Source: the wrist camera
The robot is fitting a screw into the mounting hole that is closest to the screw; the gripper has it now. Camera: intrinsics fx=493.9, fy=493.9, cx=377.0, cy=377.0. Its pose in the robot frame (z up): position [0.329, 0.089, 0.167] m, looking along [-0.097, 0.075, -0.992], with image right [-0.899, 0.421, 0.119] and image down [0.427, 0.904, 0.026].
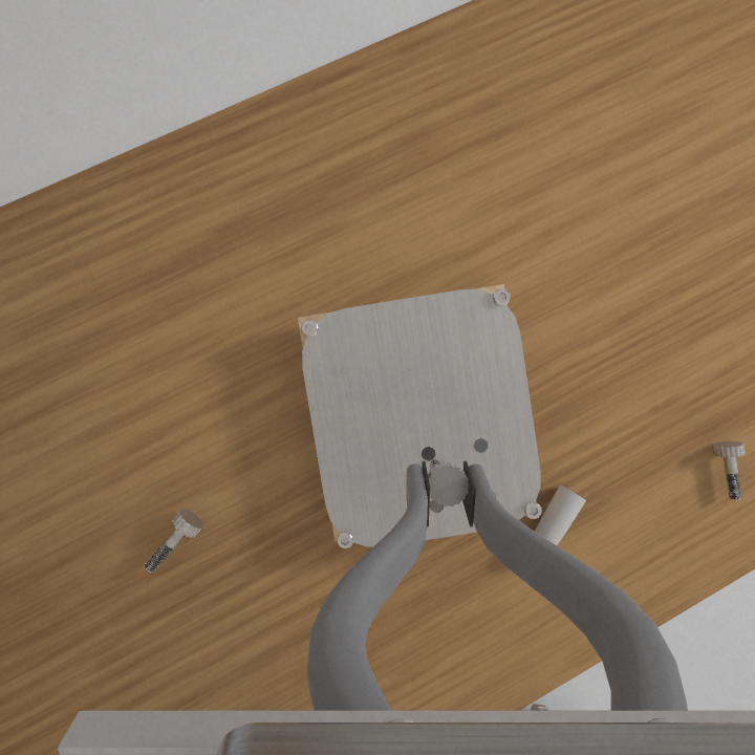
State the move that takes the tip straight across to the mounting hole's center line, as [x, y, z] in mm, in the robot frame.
[0.8, 1.9, 0.0]
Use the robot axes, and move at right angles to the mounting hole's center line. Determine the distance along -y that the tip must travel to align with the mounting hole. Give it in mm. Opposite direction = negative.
-1.9
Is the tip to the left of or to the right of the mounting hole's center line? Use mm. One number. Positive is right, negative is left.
-0.1
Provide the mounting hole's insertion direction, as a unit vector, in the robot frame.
[-0.12, 0.03, -0.99]
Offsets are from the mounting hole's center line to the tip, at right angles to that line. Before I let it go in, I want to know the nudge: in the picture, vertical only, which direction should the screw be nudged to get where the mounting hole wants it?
Down
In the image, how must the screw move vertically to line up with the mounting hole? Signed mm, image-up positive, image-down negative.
-2.1 mm
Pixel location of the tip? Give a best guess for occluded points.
x=437, y=465
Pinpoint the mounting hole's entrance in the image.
x=428, y=454
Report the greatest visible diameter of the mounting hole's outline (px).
15 px
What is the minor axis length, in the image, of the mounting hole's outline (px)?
14 px
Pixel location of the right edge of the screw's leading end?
x=444, y=465
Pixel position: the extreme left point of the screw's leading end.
x=430, y=465
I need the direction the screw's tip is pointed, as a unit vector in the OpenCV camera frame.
[0.00, -0.05, 1.00]
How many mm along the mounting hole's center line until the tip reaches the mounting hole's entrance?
Unclear from nearly end-on: probably 16 to 37 mm. A look from the side would help.
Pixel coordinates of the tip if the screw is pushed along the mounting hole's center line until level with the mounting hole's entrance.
x=428, y=448
